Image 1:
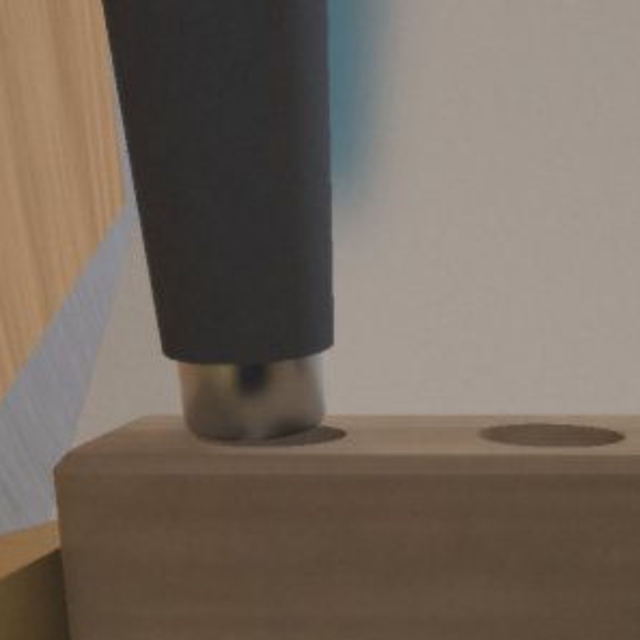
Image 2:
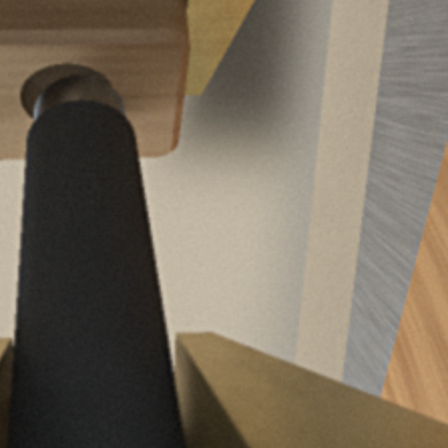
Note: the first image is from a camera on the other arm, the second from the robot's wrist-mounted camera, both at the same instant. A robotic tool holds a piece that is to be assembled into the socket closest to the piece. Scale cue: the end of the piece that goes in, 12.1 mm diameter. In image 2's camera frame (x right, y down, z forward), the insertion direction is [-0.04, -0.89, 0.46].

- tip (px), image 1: (256, 420)
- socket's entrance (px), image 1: (272, 434)
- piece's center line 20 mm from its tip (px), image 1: (233, 172)
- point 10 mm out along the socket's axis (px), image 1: (268, 314)
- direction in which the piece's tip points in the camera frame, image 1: [0.02, 0.92, 0.39]
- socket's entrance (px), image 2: (67, 98)
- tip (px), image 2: (79, 110)
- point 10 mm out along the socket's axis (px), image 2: (68, 158)
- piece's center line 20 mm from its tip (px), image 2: (85, 221)
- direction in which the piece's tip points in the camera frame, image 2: [-0.07, -0.81, 0.58]
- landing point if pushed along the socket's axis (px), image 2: (79, 104)
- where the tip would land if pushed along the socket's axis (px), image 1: (257, 432)
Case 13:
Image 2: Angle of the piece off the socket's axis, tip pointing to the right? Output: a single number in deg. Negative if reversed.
-1
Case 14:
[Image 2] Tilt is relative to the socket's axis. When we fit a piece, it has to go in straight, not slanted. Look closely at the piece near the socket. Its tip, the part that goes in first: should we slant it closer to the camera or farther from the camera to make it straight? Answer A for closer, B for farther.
A
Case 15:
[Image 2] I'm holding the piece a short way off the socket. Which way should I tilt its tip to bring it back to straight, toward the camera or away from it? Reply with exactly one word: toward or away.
toward
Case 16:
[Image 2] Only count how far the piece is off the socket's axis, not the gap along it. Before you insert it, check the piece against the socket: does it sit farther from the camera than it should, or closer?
Farther
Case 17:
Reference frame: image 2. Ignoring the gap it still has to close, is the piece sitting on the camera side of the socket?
No
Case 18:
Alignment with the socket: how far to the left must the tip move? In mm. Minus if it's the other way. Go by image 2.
1.6
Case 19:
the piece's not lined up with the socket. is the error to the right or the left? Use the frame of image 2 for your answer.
to the right
